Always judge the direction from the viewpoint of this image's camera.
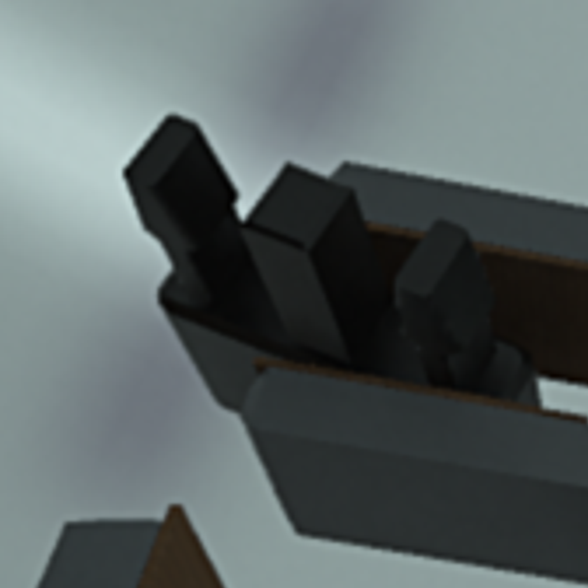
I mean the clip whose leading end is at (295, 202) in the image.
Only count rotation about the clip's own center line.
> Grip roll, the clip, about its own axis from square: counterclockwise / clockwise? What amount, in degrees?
14° clockwise

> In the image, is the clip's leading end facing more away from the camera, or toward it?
Toward
